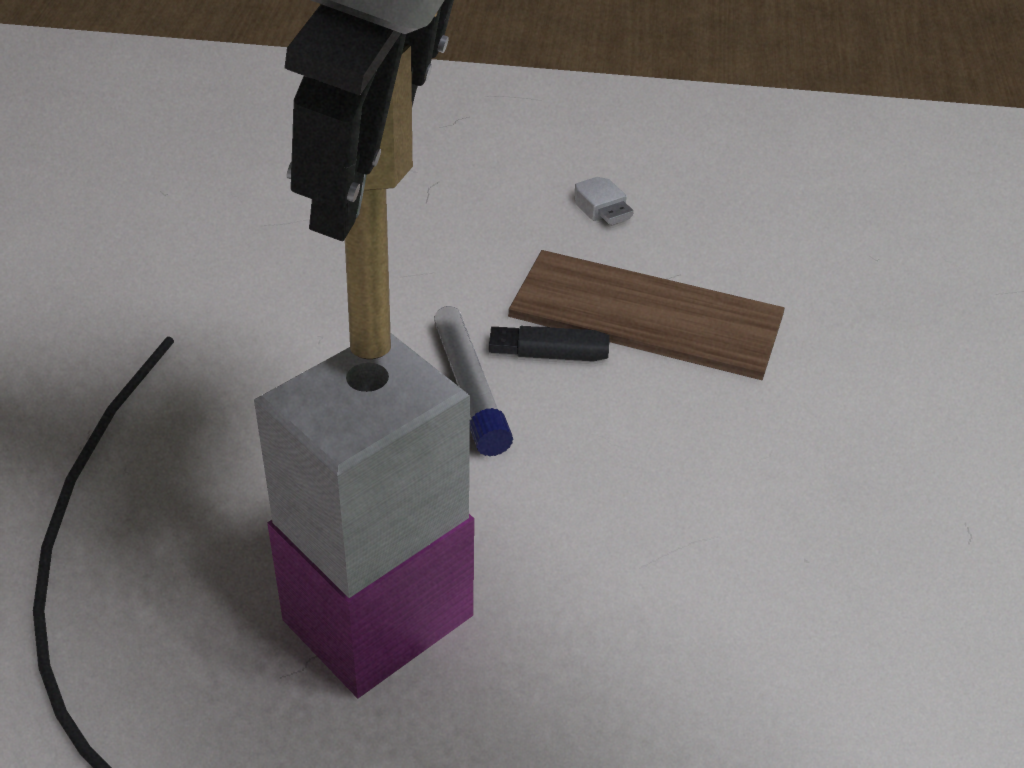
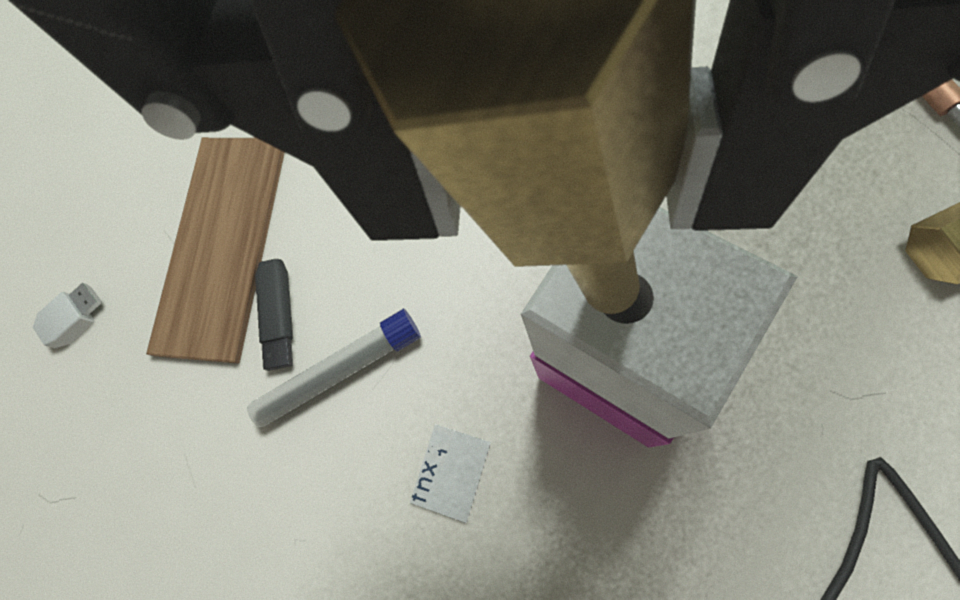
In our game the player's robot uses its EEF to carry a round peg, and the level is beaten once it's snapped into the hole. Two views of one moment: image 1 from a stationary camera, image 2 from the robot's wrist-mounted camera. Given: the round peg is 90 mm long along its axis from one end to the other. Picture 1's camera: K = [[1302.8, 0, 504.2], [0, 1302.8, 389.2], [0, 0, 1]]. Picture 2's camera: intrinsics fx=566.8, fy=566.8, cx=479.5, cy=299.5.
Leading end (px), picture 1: (370, 350)
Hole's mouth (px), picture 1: (367, 377)
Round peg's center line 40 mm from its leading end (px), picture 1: (365, 225)
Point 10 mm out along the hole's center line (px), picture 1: (365, 351)
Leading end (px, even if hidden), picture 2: (611, 287)
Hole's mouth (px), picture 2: (625, 297)
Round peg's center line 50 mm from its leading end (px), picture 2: (577, 195)
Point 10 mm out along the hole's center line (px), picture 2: (629, 284)
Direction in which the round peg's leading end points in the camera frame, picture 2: [0.30, 0.22, 0.93]
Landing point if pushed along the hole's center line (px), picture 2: (609, 297)
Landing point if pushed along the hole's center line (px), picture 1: (371, 368)

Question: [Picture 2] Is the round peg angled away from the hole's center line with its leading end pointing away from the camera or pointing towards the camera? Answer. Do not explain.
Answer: Away

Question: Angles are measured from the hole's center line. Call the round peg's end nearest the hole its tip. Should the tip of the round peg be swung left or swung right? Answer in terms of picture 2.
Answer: It should be swung left.

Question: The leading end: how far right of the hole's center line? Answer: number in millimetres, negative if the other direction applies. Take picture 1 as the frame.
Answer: 1.4

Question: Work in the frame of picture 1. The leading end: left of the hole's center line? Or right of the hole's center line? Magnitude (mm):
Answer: Right, 1.4 mm

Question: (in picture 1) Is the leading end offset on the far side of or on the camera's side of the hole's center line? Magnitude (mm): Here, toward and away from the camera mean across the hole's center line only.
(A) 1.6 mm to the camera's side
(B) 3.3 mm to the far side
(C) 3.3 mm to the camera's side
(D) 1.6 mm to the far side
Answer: B
